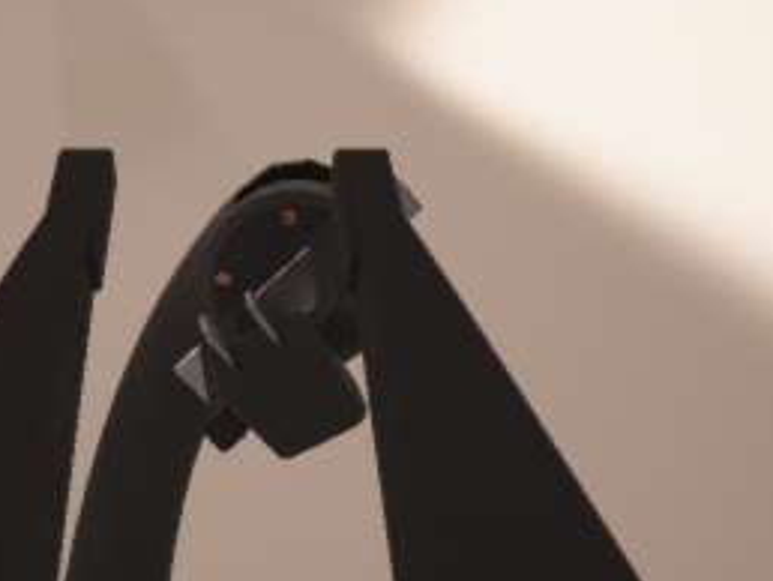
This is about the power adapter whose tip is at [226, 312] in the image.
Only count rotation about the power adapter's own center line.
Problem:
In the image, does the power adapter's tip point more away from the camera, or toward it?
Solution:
Toward
